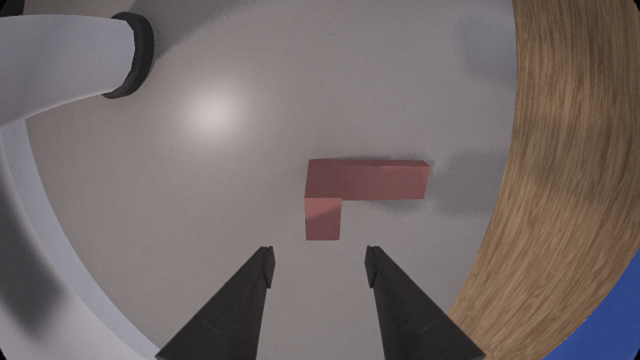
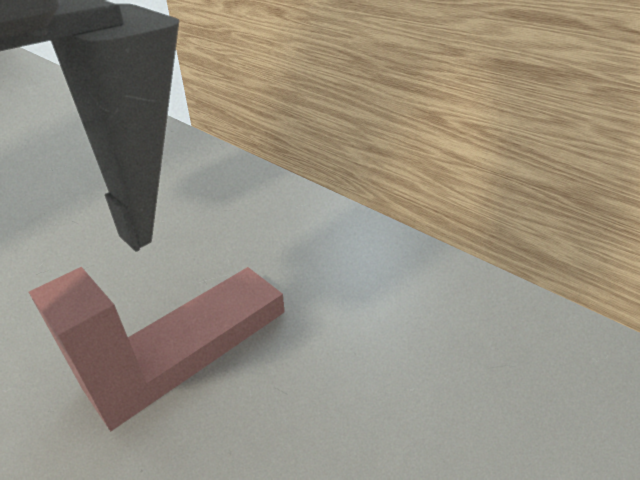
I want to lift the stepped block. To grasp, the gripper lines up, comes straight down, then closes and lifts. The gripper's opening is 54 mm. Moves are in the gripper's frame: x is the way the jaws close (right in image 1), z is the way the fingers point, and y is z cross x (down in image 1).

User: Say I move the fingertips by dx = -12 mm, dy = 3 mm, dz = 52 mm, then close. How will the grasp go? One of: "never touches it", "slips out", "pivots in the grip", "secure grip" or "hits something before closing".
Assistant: secure grip

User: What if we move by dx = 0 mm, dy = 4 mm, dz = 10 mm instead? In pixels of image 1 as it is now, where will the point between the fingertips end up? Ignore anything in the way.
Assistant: (319, 248)

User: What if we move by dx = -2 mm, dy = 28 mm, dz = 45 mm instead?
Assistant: (317, 241)

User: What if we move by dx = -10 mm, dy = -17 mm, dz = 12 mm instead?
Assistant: (303, 219)

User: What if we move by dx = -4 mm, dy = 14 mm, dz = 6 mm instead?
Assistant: (314, 263)
